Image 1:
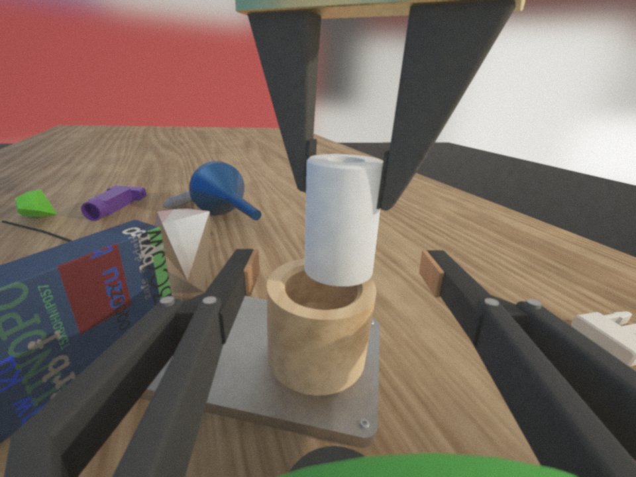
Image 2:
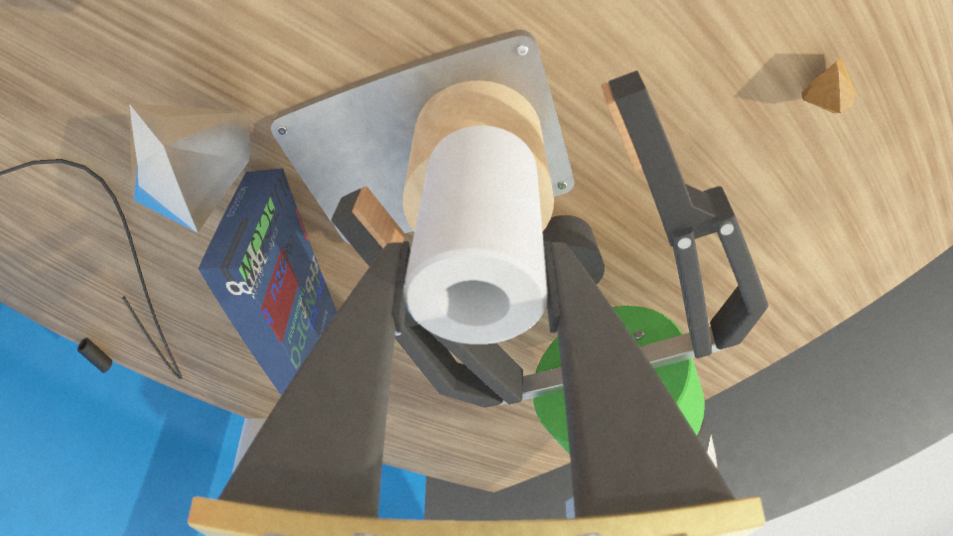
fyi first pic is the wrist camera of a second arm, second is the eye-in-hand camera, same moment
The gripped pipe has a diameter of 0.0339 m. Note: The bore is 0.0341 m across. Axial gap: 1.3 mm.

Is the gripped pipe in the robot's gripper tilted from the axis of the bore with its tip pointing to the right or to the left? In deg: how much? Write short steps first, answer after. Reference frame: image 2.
Tip at x=482, y=172
50 mm back along its center line: x=475, y=293
If it were straight, that would be at x=483, y=297
The difference has a component of 8.5 px to the left
At about 4.16 px/mm, that's 8.5 / 4.16 = 2.0 mm
Its rear end leans asin(2.0 / 50) = 2° that way, so its tip points to the right
=> Right, 2 deg

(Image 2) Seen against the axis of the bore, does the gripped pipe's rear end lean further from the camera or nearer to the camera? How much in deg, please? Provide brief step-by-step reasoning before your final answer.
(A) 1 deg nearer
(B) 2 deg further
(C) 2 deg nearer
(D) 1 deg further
If it were straight, the gripped pipe would be seen about 37° from end-on
It's seen about 35° from end-on
Its rear end leans 37 - 35 = 2° nearer to the camera, so its tip points further from the camera
=> C

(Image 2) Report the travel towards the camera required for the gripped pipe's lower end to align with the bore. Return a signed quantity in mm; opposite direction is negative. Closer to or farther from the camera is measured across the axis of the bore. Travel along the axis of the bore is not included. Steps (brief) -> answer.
Image 2: tip at x=482, y=172, bore at x=478, y=206
Image 1: tip at x=338, y=268, bore at x=321, y=284
Let g be the gap along the axis, d the offset away from image 2's camera, and s the offset to the right in image 2
s ≈ 1.4 mm
In image 2 it looks -10.6 mm out along the axis: 0.65 g + 0.76 d = -10.6
In image 1 it looks 8.3 mm out along the axis: 0.84 g - 0.5 d - 0.24 s = 8.3
Solving: g = 1.3 mm, d = -15.1 mm
=> -15.1
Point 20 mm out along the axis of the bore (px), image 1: x=324, y=245
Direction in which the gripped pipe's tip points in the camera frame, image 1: [-0.04, 0.92, 0.38]
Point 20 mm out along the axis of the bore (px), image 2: x=478, y=249
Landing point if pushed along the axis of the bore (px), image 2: x=482, y=170
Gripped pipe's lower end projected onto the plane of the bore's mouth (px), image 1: x=338, y=270

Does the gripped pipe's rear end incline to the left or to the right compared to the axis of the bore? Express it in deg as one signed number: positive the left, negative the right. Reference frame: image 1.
1
